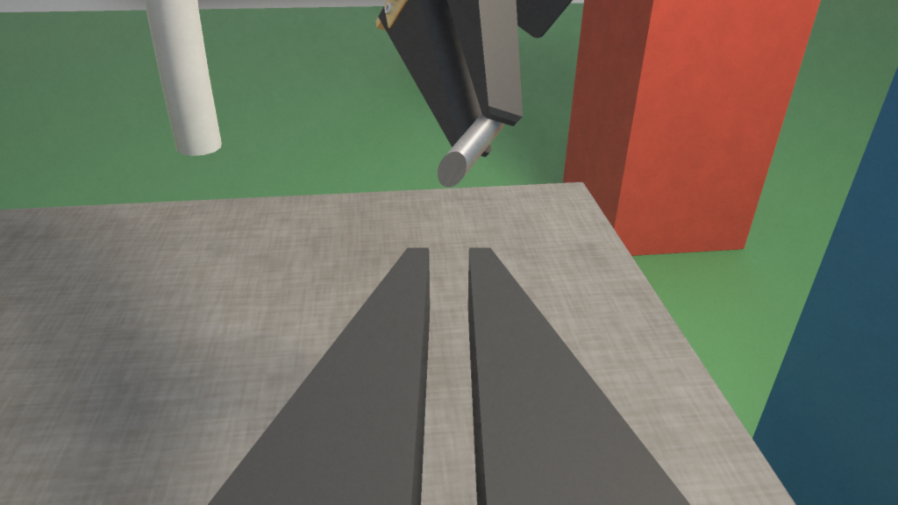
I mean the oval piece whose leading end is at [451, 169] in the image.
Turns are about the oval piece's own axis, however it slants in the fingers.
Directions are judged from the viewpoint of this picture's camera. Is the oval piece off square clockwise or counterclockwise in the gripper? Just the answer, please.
counterclockwise

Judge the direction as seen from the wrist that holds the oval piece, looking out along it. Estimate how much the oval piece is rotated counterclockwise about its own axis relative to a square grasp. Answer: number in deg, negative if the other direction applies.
-9

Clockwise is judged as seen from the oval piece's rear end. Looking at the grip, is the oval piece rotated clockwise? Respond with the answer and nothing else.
yes
